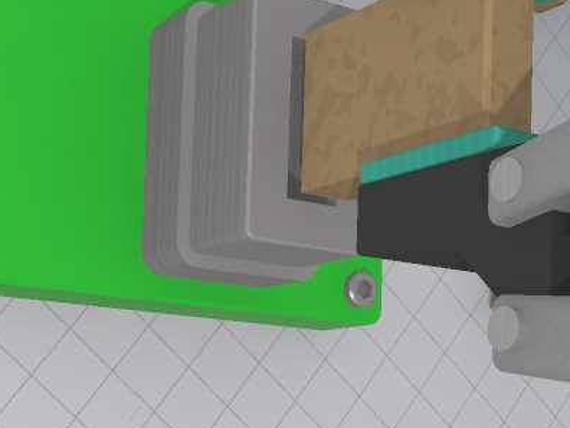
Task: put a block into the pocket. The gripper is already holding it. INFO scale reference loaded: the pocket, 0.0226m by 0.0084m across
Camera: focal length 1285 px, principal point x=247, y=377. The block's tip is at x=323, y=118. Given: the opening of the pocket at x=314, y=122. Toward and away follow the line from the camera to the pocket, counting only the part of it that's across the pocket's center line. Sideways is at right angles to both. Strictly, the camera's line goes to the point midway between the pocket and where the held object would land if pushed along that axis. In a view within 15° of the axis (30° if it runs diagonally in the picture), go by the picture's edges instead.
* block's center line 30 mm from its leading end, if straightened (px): x=473, y=65

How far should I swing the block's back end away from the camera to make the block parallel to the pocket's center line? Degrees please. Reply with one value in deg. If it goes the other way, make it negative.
0

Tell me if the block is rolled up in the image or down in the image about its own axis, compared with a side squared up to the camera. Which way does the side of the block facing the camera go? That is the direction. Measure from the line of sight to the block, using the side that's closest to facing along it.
up
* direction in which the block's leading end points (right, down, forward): [-0.54, 0.04, 0.84]

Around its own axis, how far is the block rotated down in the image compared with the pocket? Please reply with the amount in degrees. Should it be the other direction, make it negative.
0

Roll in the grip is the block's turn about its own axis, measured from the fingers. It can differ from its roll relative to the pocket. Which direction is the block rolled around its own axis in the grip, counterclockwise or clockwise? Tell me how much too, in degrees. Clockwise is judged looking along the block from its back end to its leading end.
0°
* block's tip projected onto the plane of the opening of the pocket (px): x=314, y=122
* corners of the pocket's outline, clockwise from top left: x=292, y=36, x=341, y=48, x=336, y=206, x=286, y=198
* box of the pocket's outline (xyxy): [286, 36, 341, 206]
